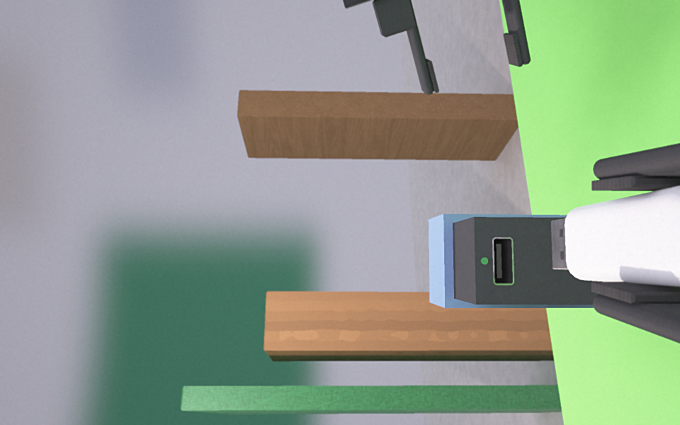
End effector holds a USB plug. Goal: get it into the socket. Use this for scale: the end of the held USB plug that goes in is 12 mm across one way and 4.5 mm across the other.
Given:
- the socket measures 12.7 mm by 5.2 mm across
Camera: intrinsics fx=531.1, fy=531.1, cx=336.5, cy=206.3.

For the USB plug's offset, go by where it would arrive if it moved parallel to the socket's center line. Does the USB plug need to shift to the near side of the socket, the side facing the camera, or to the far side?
near
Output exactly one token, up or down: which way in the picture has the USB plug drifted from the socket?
up
